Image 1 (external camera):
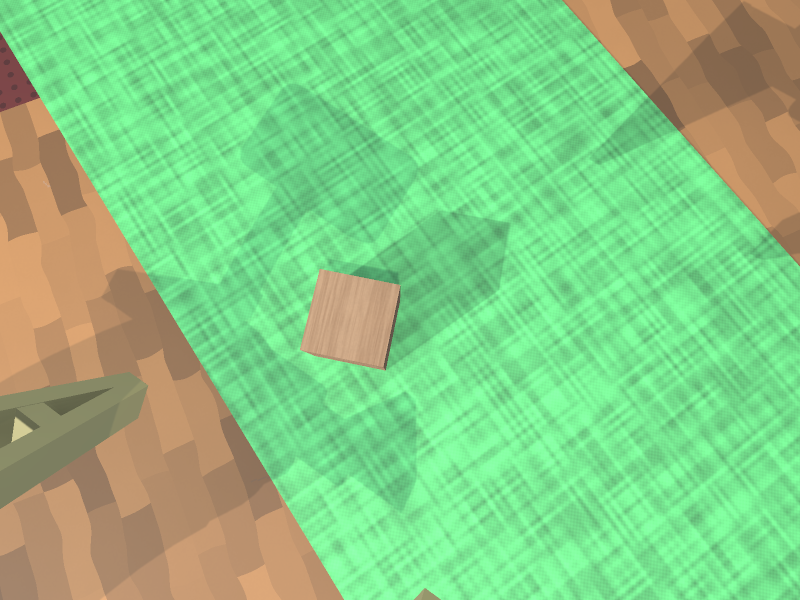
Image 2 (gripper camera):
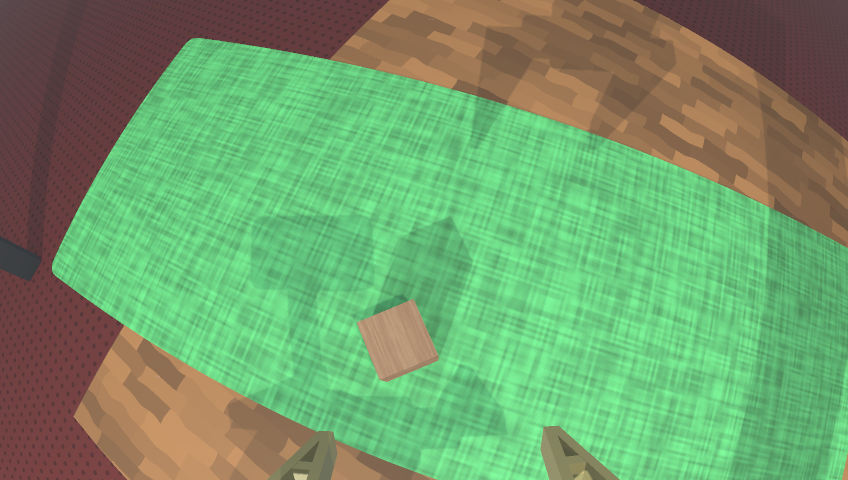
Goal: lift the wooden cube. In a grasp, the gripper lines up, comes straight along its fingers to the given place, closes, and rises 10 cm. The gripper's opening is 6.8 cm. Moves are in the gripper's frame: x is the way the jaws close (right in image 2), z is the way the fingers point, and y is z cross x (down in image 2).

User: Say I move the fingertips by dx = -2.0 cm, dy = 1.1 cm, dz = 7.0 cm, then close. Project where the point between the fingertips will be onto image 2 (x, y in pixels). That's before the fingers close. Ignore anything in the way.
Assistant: [395, 366]

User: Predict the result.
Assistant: It slips out of the fingers as they lift.

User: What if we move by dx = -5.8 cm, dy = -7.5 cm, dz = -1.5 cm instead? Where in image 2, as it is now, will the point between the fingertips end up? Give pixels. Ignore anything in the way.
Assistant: [198, 234]

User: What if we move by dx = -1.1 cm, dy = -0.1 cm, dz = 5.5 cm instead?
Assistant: [412, 359]

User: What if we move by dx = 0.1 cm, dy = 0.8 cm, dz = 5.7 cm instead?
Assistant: [440, 373]
